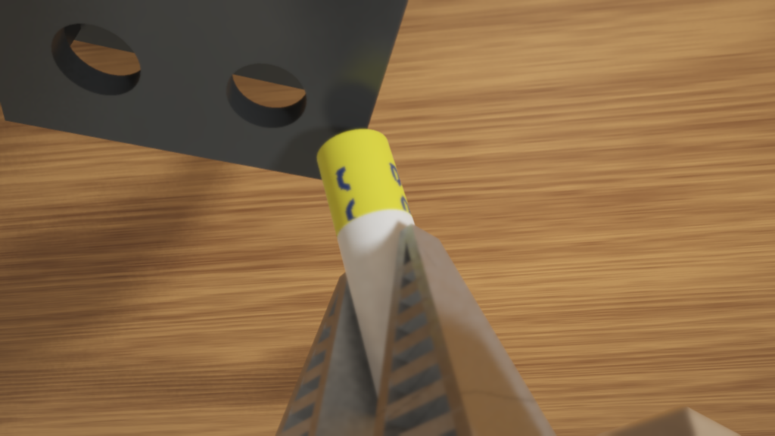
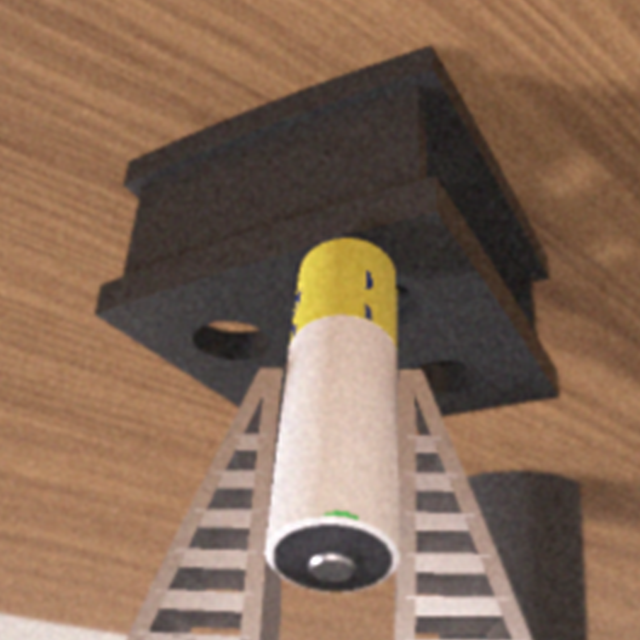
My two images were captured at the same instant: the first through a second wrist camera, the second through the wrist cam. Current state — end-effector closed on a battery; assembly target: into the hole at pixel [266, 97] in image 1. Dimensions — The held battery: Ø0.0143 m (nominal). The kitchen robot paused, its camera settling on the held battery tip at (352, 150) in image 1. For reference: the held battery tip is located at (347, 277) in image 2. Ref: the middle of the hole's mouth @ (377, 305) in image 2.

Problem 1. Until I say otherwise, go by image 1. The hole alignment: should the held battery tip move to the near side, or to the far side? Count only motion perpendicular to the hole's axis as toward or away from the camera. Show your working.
Image 1: tip at (352, 150), hole at (266, 97)
Image 2: tip at (347, 277), hole at (377, 305)
Let g be the gap along the axis, d the offset away from image 1's camera, and s the offset to the right in image 1
s ≈ 17.6 mm
In image 1 it looks 5.9 mm out along the axis: 0.62 g + 0.78 d - 0.09 s = 5.9
In image 2 it looks -4.2 mm out along the axis: 0.86 g - 0.26 d - 0.44 s = -4.2
Solving: g = 5.7 mm, d = 5.1 mm
So: near side
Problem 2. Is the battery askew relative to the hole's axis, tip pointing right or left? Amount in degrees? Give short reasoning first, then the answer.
Tip at (352, 150)
20 mm back along its center line: (378, 239)
If it were straight, that would be at (347, 227)
The difference has a component of 33.7 px right
At about 5.57 px/mm, that's 33.7 / 5.57 = 6.1 mm
Its rear end leans asin(6.1 / 20) = 18° that way, so its tip points left
So: 18° left
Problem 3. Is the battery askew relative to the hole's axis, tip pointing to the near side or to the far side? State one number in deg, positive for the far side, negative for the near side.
-11
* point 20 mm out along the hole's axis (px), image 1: (251, 169)
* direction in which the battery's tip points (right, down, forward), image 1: [-0.26, -0.86, 0.44]
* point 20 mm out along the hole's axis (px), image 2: (375, 412)
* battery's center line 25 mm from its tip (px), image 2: (340, 394)
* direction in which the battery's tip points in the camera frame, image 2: [0.00, -0.75, 0.66]
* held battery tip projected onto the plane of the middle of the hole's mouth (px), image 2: (349, 245)
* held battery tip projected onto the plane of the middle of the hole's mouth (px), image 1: (353, 131)
